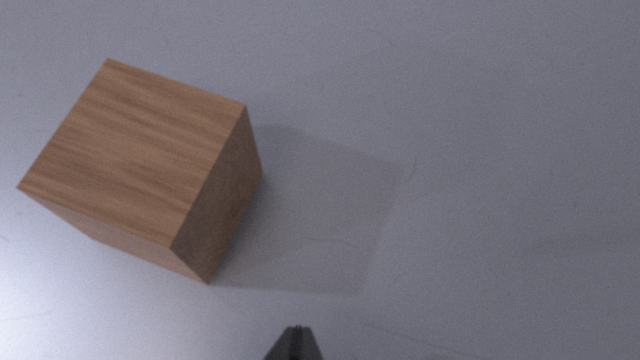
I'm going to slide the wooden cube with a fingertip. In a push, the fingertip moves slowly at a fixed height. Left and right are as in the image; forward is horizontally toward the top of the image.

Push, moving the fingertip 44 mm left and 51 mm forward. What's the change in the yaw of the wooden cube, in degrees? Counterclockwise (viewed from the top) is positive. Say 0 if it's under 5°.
0
